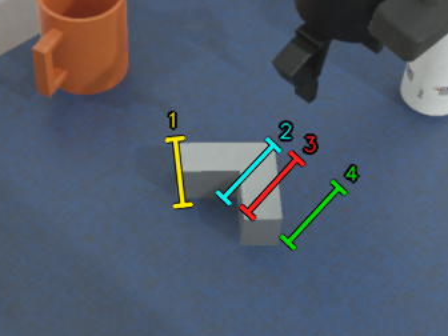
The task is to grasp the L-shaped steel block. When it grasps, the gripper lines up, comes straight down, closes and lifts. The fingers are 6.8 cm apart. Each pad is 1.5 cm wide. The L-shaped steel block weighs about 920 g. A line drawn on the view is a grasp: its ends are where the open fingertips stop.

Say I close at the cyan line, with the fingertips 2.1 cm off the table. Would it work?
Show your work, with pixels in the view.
Open fingertips: (223, 197) and (273, 145)
Way in: clear.
The fingers overlap it by 1.2 cm from their tips.
Width at the pads: 4.9 cm
Once gripped, the pads press on it about 20° from head-on.
Weight: about 920 g
Center of mass: (237, 184), 1.4 cm horizontally from the middle of where it's gripped
The pads can hold that.
Answer: Yes
